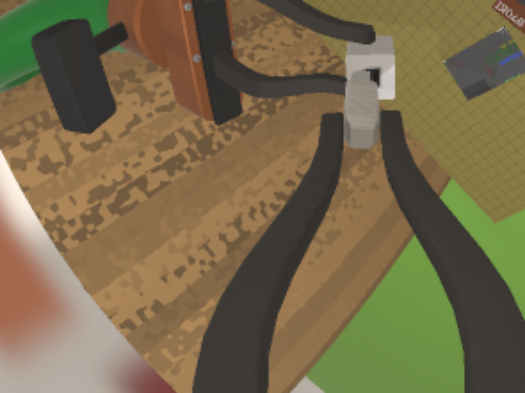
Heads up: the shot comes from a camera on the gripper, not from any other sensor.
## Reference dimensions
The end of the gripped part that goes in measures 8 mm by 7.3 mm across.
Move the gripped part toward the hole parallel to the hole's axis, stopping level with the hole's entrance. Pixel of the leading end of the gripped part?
(360, 78)
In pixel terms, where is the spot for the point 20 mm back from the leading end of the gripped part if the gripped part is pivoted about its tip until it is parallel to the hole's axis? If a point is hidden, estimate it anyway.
(358, 101)
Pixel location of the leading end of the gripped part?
(360, 78)
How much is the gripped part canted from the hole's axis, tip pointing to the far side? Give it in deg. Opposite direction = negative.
-5
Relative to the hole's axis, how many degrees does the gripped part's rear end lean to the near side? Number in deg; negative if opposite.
-5
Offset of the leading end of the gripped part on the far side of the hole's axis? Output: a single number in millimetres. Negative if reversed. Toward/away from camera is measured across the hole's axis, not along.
0.2
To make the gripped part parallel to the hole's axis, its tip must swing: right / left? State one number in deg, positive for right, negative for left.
3
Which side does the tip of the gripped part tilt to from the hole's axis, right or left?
Left
